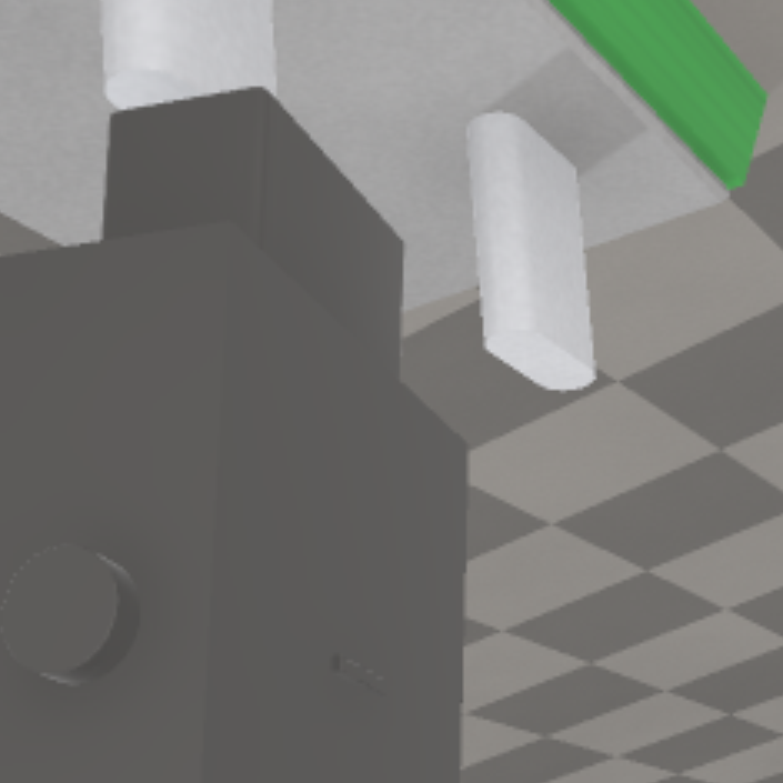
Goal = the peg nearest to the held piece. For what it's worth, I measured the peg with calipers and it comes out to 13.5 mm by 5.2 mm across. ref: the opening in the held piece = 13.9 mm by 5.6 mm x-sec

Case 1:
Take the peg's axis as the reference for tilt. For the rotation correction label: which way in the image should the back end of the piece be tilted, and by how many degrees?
Right, 6°
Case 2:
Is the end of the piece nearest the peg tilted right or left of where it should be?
right
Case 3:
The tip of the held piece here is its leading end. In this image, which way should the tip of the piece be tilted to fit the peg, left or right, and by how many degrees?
Left, 6 degrees
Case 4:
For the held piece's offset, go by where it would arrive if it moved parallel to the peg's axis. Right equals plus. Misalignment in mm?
4.2 mm
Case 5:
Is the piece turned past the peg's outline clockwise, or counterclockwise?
clockwise
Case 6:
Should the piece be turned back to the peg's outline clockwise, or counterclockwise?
counterclockwise
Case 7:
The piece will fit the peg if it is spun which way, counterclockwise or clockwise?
counterclockwise
